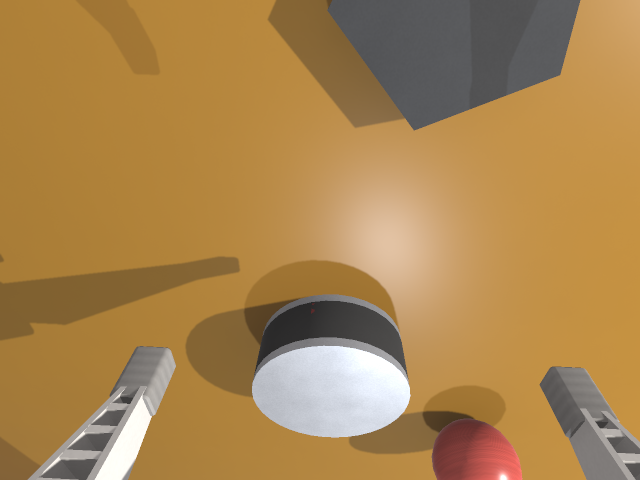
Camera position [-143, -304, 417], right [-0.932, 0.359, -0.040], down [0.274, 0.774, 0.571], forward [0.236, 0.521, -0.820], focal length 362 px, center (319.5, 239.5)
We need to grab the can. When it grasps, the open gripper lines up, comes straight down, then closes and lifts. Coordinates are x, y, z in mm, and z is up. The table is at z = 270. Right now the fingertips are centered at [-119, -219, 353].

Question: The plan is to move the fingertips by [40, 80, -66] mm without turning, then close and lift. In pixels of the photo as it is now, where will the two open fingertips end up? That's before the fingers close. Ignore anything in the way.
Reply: [238, 359] and [419, 368]

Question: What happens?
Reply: It's held firmly, and lifts cleanly.

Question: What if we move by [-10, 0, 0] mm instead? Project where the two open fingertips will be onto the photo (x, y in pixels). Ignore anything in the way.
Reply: [203, 350] and [581, 369]

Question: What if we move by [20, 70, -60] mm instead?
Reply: [258, 349] and [454, 359]
